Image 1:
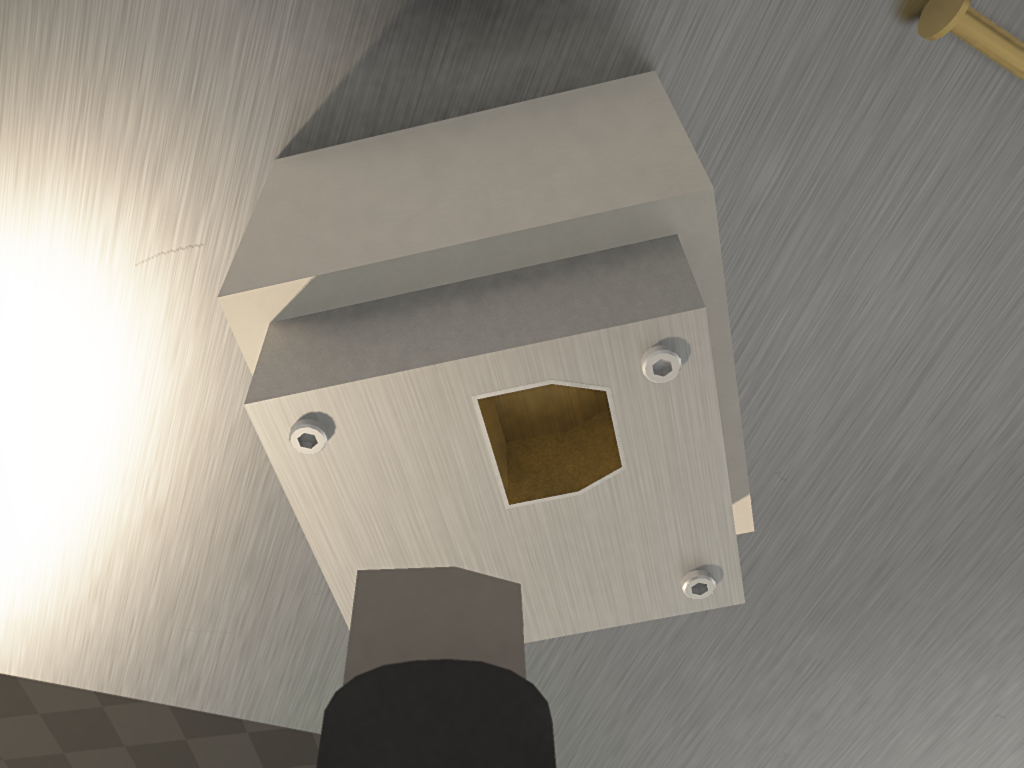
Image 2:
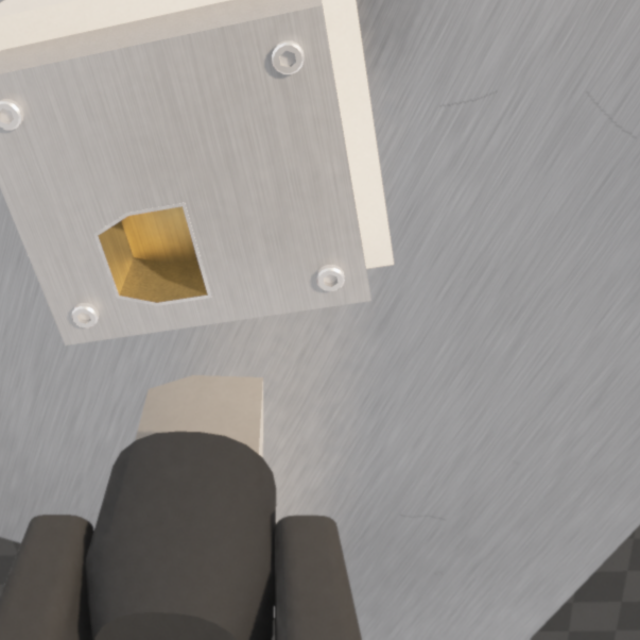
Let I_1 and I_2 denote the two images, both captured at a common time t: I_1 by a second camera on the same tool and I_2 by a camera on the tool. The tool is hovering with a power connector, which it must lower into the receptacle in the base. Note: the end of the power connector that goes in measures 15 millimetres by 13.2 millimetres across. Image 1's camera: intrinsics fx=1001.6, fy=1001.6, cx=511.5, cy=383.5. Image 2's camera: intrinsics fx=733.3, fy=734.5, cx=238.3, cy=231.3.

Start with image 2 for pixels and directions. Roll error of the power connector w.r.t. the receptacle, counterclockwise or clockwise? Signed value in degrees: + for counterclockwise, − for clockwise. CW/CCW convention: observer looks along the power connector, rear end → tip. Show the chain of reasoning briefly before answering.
Across its tip, its midline runs from (152, 422) to (263, 426)
Matched to the receptacle, that would run from (153, 430) to (261, 417)
So it's rolled about 12° clockwise
Answer: -12
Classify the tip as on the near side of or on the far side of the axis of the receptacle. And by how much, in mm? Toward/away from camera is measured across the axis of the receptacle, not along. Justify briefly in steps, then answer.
Image 2: tip at (207, 424), receptacle at (151, 259)
Image 1: tip at (444, 628), receptacle at (553, 441)
Let g be the gap along the axis, d the offset away from image 2's camera, and s the offset to the right in image 2
s ≈ 12.2 mm
In image 2 it looks 16.4 mm out along the axis: 0.54 g + 0.84 d - 0.08 s = 16.4
In image 1 it looks 14.7 mm out along the axis: 0.62 g - 0.74 d - 0.26 s = 14.7
Solving: g = 30.3 mm, d = 1.2 mm
Answer: 1.2 mm to the far side
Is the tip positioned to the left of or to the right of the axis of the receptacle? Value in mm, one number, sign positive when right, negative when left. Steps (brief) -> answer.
Tip at (207, 424), receptacle at (151, 259)
Gap along the axis ≈ 30.5 mm
Pushed straight in, it lands at (227, 283)
Its miss has a component of 79.6 px right
Scale that way ≈ 6.53 px/mm
Offset = 79.6 / 6.53 = 12.2 mm
Answer: 12.2
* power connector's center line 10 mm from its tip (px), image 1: (441, 728)
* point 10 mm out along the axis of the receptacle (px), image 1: (560, 500)
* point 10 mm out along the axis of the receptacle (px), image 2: (139, 295)
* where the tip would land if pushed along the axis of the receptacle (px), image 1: (449, 416)
